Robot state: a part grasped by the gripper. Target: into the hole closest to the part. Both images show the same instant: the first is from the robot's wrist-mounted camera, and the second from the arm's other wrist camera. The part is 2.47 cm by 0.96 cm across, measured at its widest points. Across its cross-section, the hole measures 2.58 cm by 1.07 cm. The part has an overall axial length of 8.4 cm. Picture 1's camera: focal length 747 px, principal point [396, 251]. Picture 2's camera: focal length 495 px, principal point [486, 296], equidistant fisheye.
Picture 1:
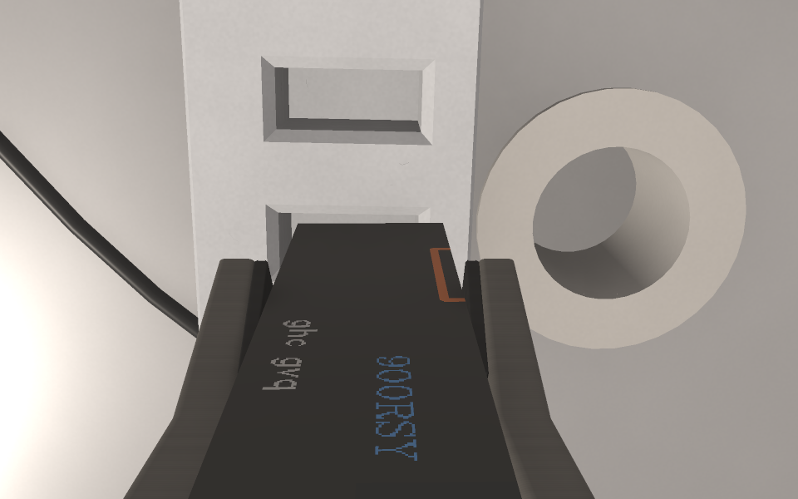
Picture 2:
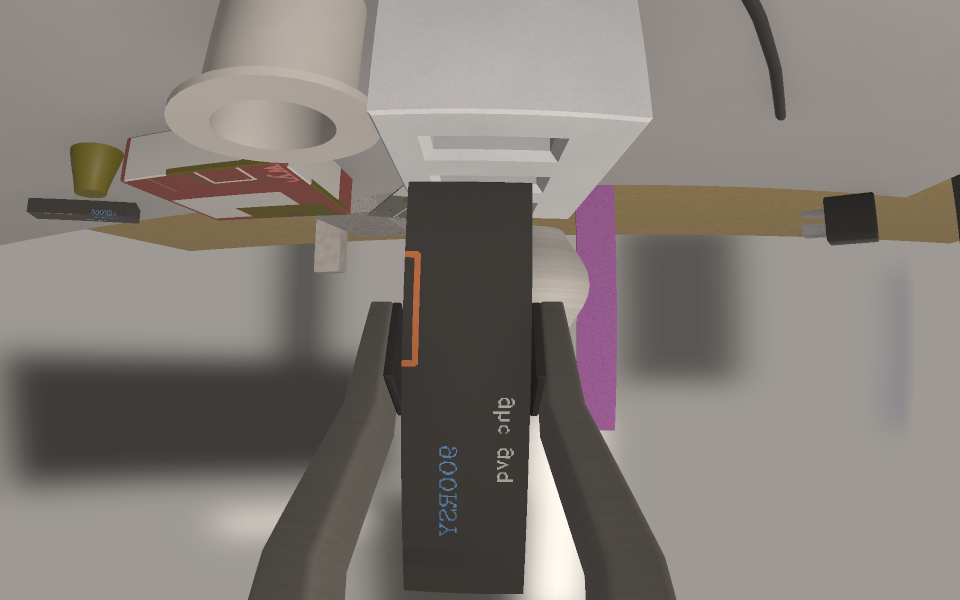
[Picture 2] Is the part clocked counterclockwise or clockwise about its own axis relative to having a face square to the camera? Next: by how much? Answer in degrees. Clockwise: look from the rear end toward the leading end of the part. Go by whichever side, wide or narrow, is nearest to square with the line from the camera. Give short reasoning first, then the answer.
Across its leading end, its midline runs from [412, 188] to [530, 189]
Square to the camera, that would run from [411, 187] to [530, 190]
So it's rolled about 2° counterclockwise
Answer: Counterclockwise, 2°
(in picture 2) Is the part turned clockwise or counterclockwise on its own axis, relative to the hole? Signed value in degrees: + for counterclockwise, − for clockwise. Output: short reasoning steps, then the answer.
Across its leading end, its midline runs from [412, 188] to [530, 189]
Matched to the hole, that would run from [411, 187] to [530, 190]
So it's rolled about 1° counterclockwise
Answer: 1
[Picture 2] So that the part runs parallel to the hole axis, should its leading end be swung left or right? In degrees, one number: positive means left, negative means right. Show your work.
Leading end at [471, 188]
50 mm back along its center line: [465, 433]
If it were straight, that would be at [469, 431]
The difference has a component of 3.0 px left
At about 4.95 px/mm, that's 3.0 / 4.95 = 0.6 mm
Its rear end leans asin(0.6 / 50) = 1° that way, so its leading end points right
Answer: 1
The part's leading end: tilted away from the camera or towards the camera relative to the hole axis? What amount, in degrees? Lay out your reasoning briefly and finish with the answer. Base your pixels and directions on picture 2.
Leading end at [471, 188]
50 mm back along its center line: [465, 433]
If it were straight, that would be at [469, 431]
The difference has a component of 1.1 px towards the camera
At about 1.04 px/mm, that's 1.1 / 1.04 = 1.1 mm
Its rear end leans asin(1.1 / 50) = 1° that way, so its leading end points away from the camera
Answer: Away, 1°
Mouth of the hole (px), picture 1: [347, 244]
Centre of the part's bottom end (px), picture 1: [370, 249]
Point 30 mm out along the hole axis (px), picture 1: [336, 302]
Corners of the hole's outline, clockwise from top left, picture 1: [276, 215], [418, 217], [417, 273], [278, 271]
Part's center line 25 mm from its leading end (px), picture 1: [368, 303]
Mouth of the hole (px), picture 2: [492, 149]
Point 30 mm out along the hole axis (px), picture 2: [491, 292]
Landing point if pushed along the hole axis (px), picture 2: [471, 151]
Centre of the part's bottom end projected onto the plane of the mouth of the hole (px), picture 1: [372, 237]
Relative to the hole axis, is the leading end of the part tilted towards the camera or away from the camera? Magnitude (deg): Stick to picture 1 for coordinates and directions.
Towards, 1°
